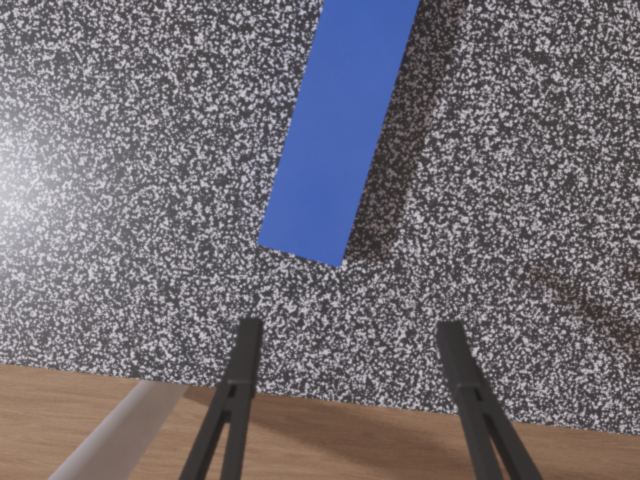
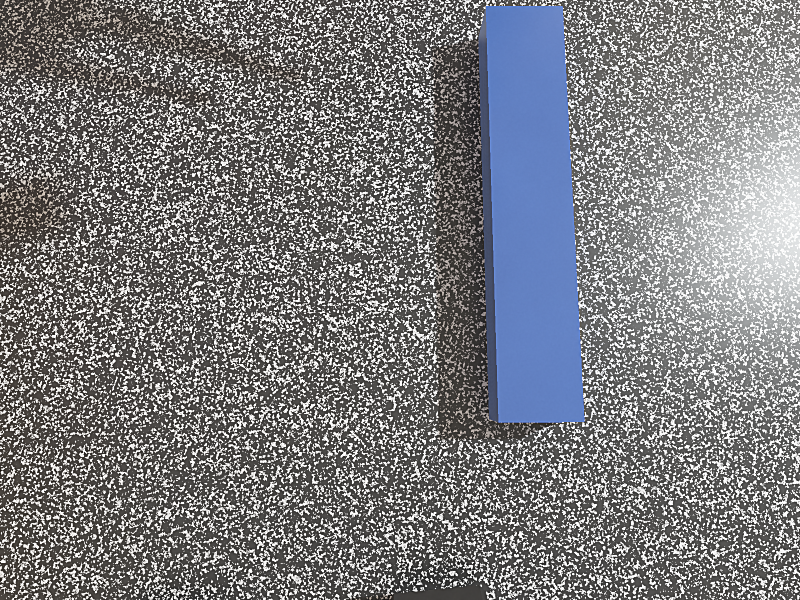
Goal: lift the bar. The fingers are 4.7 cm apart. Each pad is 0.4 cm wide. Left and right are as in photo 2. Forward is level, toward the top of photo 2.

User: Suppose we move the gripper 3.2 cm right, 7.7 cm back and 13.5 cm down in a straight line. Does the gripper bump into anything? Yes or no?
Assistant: Yes
